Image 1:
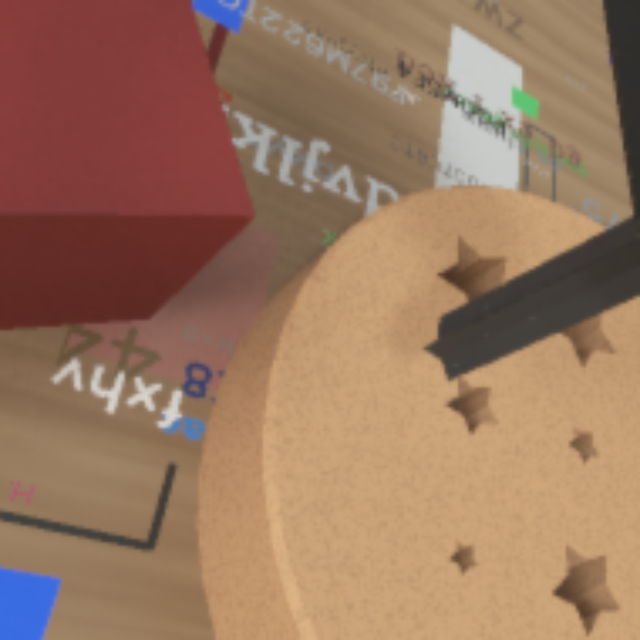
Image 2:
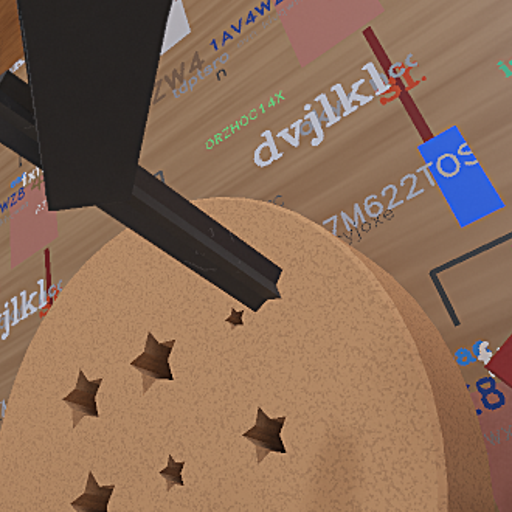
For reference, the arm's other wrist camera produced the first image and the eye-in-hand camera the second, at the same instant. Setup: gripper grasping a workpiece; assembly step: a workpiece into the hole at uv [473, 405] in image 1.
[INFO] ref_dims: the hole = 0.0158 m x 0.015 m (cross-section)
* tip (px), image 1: (452, 349)
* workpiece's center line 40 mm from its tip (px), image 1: (594, 280)
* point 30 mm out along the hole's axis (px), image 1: (553, 353)
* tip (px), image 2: (264, 288)
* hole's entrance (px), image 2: (265, 434)
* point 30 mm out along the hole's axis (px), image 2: (200, 412)
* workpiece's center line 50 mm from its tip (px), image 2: (122, 189)
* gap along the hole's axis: 41 mm
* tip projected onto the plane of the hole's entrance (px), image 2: (348, 332)
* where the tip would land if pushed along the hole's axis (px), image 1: (336, 430)

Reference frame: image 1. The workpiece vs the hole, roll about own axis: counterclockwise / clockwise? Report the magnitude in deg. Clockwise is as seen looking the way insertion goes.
counterclockwise, 2°

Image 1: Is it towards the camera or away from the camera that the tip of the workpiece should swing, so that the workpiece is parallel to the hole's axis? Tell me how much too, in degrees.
towards, 6°

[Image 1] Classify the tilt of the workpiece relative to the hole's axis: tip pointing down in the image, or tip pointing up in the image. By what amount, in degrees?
up, 6°

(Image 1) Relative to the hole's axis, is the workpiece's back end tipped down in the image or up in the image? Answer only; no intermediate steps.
down

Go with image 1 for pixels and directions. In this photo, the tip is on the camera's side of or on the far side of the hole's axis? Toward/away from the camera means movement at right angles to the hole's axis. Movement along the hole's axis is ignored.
camera's side
